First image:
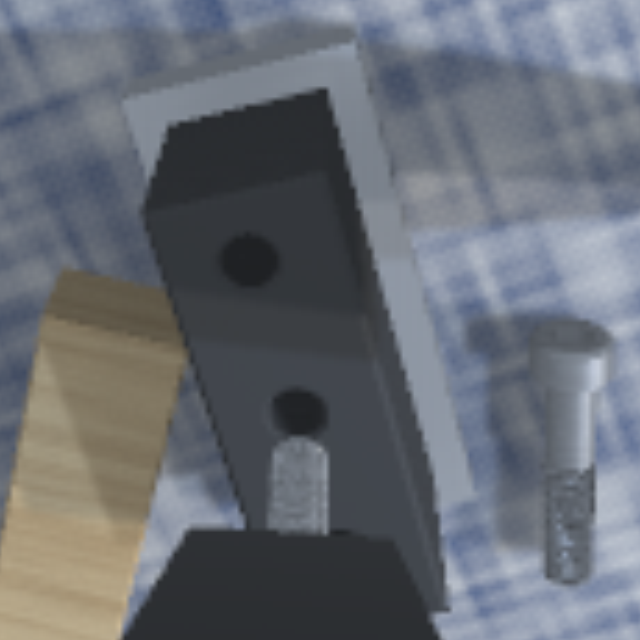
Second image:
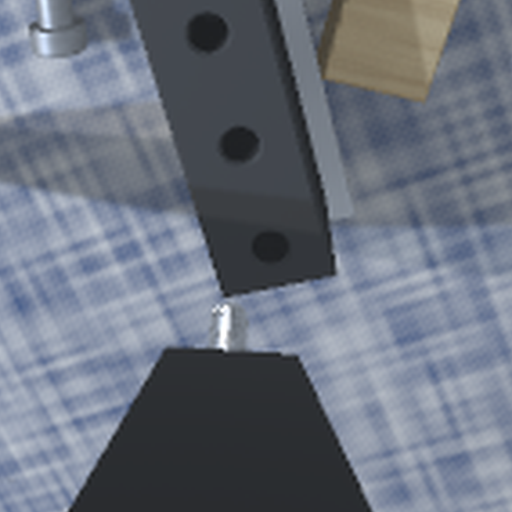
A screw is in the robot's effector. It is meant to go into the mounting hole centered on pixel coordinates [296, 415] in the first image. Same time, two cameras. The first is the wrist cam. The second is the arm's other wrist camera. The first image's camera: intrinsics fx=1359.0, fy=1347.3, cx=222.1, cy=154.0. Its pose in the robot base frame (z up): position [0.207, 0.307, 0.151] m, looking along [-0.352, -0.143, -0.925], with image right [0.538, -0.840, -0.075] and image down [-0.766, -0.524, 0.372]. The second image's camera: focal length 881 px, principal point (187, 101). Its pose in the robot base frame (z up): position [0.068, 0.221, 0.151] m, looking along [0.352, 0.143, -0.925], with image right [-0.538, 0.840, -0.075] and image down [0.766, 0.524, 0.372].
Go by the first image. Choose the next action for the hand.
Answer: Tilt the screw's tail end 2° towards the camera, pivoting on its tip. Move the screw 0.6 mm left and 14.9 mm away from the camera. Then push it straight in.
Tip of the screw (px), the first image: (299, 460)
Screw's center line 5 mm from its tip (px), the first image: (299, 492)
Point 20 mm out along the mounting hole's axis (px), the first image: (291, 512)
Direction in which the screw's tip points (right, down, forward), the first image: [0.07, -0.41, 0.91]
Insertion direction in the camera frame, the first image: [0.07, -0.37, 0.93]
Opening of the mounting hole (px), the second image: (240, 146)
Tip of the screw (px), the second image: (229, 317)
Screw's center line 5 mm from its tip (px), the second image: (228, 336)
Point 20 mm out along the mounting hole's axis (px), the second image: (238, 198)
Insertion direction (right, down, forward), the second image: [0.07, -0.37, 0.93]
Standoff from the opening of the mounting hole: 31.4 mm
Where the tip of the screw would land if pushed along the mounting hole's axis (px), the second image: (234, 218)
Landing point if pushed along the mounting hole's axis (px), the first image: (305, 312)
